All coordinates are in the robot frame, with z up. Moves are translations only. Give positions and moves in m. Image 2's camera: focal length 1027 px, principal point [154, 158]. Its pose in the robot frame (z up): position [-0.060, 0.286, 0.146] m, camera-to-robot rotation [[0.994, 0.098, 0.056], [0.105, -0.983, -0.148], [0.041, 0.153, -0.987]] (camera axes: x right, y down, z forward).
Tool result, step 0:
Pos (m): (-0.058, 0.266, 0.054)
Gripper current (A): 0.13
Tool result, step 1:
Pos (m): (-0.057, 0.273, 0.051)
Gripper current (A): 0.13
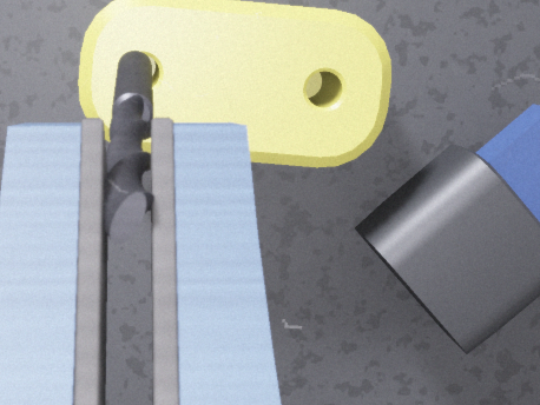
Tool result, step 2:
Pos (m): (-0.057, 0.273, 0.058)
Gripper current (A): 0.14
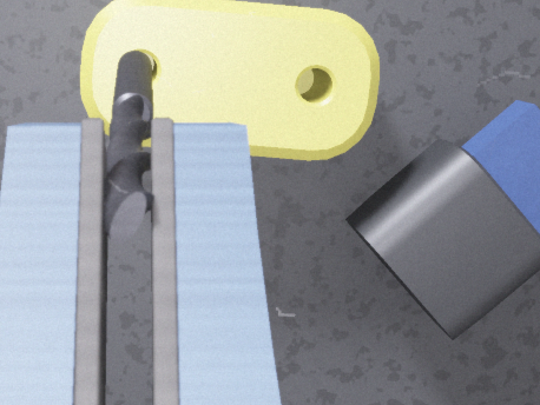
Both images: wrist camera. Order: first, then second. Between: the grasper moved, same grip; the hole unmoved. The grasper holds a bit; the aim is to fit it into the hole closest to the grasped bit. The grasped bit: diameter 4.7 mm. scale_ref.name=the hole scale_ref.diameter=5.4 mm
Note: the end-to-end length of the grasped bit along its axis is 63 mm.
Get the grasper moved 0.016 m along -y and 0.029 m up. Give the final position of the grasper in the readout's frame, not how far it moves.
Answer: (-0.057, 0.257, 0.087)
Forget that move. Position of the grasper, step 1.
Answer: (-0.057, 0.273, 0.051)
